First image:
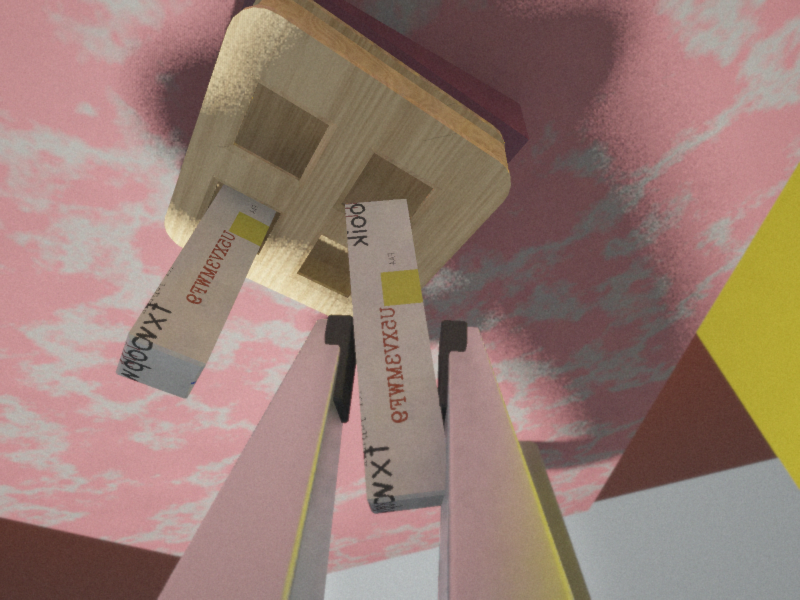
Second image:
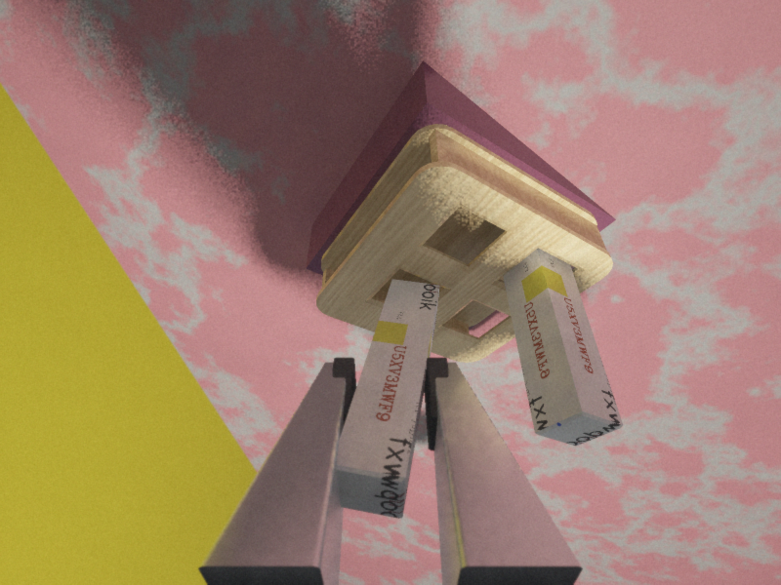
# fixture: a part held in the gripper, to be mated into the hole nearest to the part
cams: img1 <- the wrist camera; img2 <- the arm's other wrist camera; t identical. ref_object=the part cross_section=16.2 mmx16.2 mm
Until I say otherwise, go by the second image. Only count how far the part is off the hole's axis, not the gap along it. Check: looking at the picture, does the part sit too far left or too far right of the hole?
Too far right
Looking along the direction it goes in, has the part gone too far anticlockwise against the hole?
Yes
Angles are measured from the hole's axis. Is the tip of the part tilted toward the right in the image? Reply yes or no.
yes
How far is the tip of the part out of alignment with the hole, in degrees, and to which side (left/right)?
10 degrees, right
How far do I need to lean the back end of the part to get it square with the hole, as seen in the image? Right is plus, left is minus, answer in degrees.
10°
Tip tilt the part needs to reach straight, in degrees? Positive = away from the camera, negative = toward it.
-16°
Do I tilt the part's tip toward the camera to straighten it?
Yes.
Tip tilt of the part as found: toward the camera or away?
As found, the tip is tilted 16° away from the camera.
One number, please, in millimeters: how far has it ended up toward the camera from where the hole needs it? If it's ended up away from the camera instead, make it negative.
+3.5 mm
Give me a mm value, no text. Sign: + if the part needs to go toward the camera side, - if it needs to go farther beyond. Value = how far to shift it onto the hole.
-3.5
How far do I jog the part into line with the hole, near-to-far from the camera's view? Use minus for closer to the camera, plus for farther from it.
+3.5 mm
